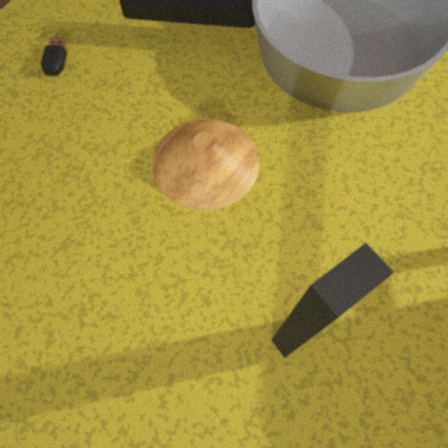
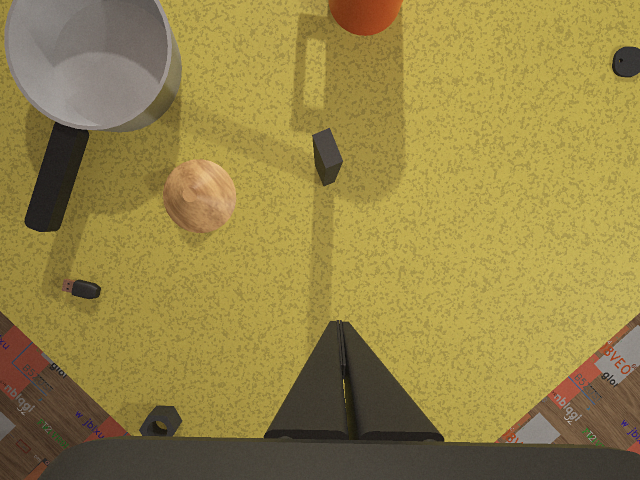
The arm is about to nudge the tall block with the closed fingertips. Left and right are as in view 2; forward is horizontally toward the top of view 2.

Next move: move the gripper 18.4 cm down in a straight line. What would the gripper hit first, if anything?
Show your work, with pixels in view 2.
Path of the gripper's tip: (338, 326) to (328, 266)
Height above the table: 17.9 cm to -0.4 cm
After 17.9 cm, a finger hits the table at (327, 270).
Answer: The table
